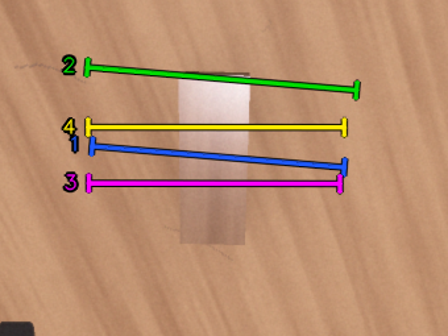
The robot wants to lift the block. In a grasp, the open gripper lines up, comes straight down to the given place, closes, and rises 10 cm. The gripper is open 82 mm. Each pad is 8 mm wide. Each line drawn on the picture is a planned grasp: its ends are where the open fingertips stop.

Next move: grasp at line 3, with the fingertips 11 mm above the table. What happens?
It's held firmly, and lifts cleanly.
